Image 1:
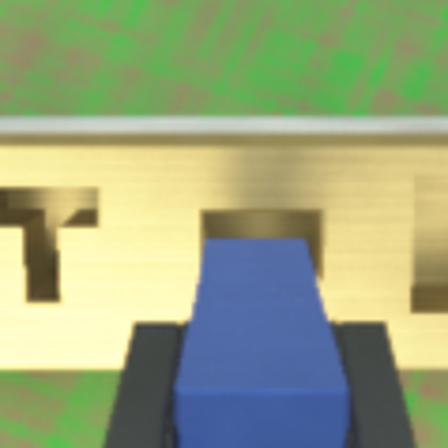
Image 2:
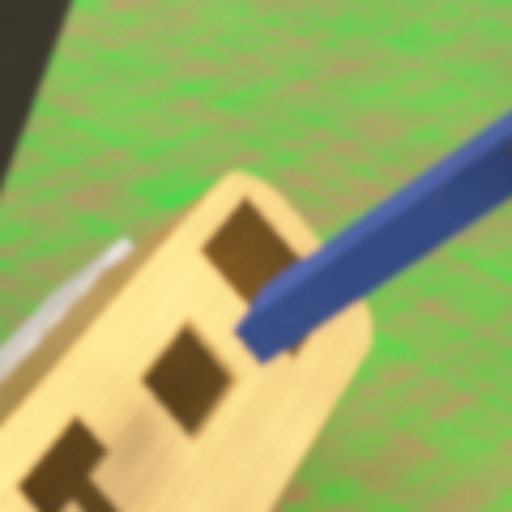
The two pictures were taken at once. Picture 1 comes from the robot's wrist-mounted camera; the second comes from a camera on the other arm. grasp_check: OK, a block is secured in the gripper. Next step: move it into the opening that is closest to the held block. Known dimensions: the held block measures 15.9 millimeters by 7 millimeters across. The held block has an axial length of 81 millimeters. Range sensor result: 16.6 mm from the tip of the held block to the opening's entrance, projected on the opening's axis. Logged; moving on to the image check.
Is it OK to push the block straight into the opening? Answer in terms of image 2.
Yes. It's lined up and straight, so push it straight in.
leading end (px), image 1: [255, 260]
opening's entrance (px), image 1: [261, 245]
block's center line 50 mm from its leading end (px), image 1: [258, 339]
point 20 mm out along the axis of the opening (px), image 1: [262, 267]
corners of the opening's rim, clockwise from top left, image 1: [203, 213], [320, 213], [319, 276], [204, 277]
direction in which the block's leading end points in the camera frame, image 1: [-0.01, -0.24, 0.97]
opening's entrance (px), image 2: [191, 378]
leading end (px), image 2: [262, 326]
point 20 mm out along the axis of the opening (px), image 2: [283, 314]
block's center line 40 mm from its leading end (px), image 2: [469, 182]
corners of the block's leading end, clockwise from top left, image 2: [263, 286], [293, 321], [260, 368], [229, 332]
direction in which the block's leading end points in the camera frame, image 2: [-0.61, 0.50, 0.61]
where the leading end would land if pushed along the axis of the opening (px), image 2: [186, 378]
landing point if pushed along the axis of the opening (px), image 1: [255, 242]
